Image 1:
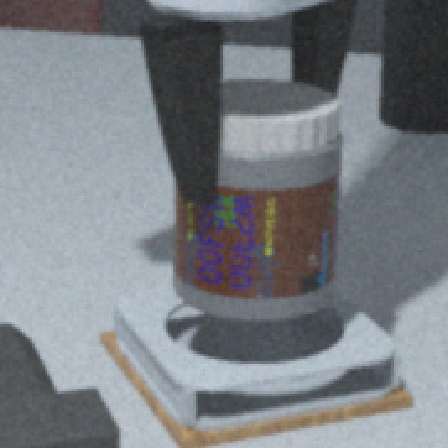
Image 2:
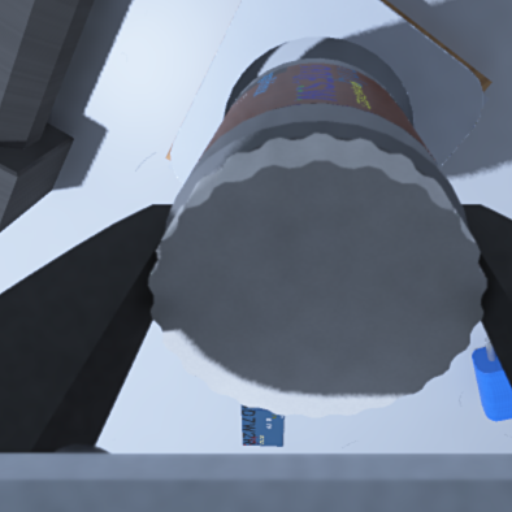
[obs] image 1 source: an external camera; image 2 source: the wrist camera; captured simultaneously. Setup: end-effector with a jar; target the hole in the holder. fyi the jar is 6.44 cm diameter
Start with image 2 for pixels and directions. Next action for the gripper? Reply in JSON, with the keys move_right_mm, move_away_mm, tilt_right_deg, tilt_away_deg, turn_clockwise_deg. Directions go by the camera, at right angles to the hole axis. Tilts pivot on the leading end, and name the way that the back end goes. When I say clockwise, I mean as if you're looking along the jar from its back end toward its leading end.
{"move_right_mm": 1.3, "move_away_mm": 0.1, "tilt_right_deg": 0, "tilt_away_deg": 0, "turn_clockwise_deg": 0}
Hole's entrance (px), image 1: (255, 324)
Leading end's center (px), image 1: (254, 290)
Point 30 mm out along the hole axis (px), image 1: (257, 255)
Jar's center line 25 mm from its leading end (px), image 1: (256, 232)
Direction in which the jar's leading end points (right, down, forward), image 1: [-0.05, 0.96, 0.28]
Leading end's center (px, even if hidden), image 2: (315, 155)
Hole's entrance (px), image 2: (318, 141)
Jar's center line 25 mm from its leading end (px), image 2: (315, 186)
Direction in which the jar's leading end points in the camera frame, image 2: [-0.01, -0.52, 0.85]
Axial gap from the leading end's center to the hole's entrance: 15 mm
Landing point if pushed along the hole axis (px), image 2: (315, 141)
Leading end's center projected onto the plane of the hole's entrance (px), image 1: (253, 325)
